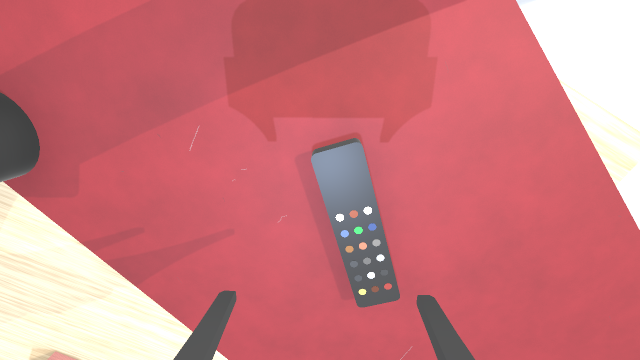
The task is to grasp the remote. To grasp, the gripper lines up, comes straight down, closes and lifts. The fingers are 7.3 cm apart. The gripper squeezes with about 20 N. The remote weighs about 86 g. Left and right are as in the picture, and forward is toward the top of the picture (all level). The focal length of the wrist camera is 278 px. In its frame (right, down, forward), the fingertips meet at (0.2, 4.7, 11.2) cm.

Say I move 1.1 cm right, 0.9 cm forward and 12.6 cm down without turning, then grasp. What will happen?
It's held firmly, and lifts cleanly.

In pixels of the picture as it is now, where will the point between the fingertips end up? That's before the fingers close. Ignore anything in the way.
(339, 175)

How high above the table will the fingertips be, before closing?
1.0 cm

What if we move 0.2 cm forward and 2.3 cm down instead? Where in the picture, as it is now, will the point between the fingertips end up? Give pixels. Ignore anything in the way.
(326, 258)
